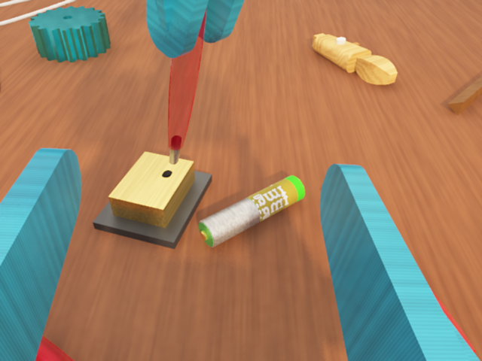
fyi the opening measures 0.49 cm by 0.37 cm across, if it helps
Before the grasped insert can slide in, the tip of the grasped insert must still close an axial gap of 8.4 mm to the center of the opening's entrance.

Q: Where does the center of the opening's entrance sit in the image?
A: x=167, y=173
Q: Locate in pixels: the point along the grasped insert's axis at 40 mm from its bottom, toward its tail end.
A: x=186, y=59
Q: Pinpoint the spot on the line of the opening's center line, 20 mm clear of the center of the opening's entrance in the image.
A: x=161, y=130
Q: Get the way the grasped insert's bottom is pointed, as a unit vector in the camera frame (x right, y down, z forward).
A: [-0.19, 0.75, 0.63]
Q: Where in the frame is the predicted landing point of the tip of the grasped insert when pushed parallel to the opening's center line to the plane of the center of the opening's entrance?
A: x=175, y=178
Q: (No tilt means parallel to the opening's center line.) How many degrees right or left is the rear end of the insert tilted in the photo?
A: 10° right.
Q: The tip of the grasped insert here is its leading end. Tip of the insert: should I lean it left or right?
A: Right.
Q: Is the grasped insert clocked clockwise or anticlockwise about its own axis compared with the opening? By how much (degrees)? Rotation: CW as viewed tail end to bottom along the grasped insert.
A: Hard to tell from this view: probably between 18° clockwise and 16° anticlockwise. I'd look again from closer, or from another side.
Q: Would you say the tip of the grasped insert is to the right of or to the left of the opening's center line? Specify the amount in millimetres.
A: Right, 3.1 mm
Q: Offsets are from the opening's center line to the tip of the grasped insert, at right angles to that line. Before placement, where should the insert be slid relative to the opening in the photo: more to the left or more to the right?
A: It should be slid more to the left.
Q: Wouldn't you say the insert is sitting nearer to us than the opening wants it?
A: Yes
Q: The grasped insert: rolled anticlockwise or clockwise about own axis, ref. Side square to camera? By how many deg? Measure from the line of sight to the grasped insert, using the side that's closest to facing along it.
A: Unclear from this view: probably between 39° clockwise and 5° clockwise. A closer look or another angle would help.
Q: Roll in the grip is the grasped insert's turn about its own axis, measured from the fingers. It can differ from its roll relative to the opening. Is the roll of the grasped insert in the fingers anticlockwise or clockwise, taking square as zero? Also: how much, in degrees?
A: Can't tell exactly from this view: probably between 7° anticlockwise and 41° anticlockwise. I'd look again from closer, or from another side.
